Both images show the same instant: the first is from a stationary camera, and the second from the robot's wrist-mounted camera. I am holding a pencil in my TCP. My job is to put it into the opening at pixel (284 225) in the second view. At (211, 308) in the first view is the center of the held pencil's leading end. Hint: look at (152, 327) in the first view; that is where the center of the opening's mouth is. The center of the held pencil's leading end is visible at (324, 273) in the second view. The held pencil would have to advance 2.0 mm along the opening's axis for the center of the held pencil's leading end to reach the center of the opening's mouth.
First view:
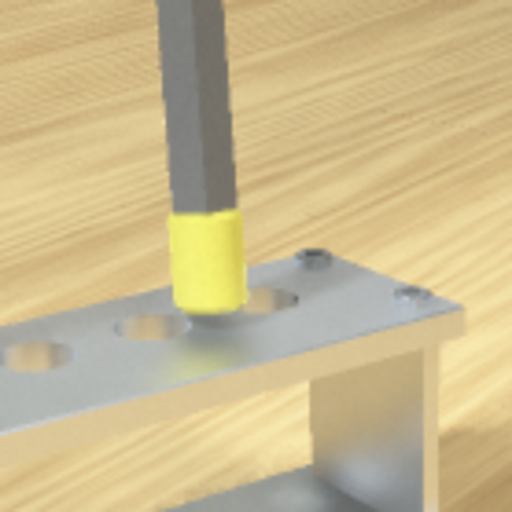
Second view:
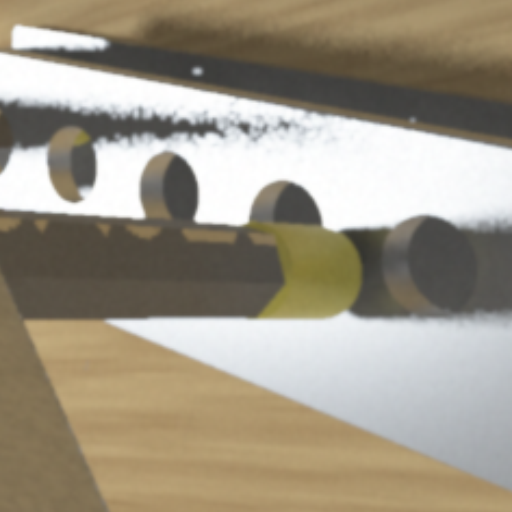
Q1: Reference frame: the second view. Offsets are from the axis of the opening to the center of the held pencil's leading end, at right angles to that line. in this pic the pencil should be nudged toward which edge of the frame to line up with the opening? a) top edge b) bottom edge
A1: a
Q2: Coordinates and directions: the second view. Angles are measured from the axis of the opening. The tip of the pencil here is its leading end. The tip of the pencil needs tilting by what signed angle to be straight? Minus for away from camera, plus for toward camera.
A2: +4°
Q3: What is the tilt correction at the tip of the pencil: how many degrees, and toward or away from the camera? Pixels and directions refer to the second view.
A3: 4° toward the camera
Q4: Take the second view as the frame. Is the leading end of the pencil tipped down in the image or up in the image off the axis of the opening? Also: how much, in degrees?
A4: 7° down
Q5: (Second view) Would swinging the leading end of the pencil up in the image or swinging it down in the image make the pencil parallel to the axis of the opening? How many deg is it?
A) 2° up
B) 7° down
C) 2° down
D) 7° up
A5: D
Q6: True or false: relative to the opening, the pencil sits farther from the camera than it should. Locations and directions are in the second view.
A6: False
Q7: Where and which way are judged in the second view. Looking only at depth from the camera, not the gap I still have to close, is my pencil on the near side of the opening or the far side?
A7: It's on the near side.
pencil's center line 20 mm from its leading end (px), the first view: (201, 166)
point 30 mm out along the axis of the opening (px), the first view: (146, 117)
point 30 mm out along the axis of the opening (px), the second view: (93, 250)
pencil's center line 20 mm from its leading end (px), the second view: (208, 269)
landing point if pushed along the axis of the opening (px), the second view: (336, 271)
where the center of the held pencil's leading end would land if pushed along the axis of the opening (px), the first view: (212, 322)
